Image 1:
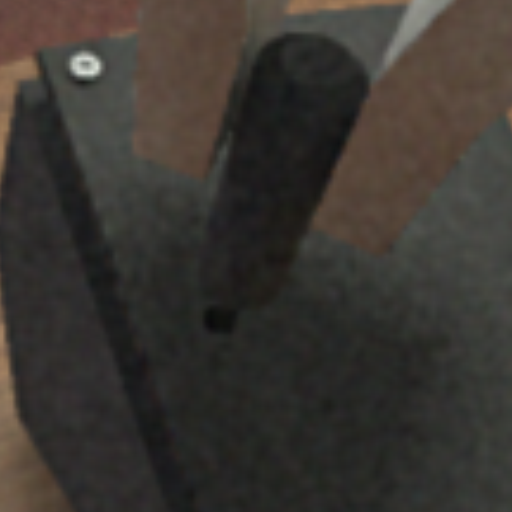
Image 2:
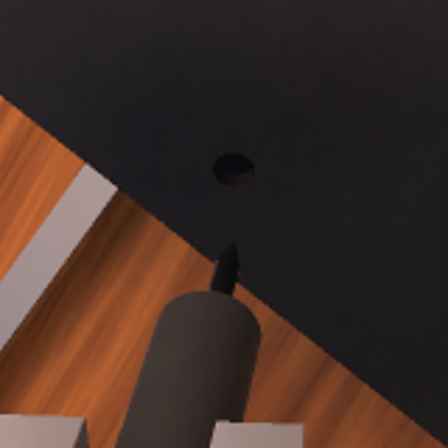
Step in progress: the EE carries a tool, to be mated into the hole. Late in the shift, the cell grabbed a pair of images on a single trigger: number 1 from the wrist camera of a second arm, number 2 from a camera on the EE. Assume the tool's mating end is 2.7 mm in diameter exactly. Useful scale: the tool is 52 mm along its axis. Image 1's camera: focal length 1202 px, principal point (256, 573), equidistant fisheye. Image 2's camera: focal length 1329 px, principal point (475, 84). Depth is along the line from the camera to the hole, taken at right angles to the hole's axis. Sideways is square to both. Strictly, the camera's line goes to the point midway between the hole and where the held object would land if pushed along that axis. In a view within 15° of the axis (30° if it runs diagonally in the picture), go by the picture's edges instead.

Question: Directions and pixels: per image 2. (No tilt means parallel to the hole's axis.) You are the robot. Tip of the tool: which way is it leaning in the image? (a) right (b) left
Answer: a
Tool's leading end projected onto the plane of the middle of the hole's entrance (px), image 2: (236, 209)
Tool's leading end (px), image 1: (217, 334)
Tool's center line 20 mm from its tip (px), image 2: (201, 360)
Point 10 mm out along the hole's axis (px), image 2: (229, 222)
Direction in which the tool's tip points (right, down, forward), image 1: [-0.19, 0.28, 0.94]
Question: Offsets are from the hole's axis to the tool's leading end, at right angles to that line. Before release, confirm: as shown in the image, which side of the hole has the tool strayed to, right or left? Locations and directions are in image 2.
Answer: Right
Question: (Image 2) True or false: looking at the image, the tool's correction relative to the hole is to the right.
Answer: False
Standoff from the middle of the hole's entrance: 0.0065 m
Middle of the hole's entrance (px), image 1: (220, 319)
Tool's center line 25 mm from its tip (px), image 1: (256, 226)
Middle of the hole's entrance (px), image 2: (233, 170)
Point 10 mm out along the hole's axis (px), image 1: (240, 287)
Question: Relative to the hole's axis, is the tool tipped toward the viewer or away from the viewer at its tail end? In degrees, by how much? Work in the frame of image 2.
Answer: Toward, 1.4°
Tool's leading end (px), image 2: (233, 243)
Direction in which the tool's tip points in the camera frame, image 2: [0.00, -0.47, 0.88]
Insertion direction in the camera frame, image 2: [-0.11, -0.50, 0.86]
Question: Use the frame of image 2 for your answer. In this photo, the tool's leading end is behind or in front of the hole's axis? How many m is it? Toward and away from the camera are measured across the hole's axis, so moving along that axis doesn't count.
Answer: Behind, 0.0054 m
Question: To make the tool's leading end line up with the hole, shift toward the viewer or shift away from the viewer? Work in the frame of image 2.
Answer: Toward
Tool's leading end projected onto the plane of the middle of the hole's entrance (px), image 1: (205, 354)
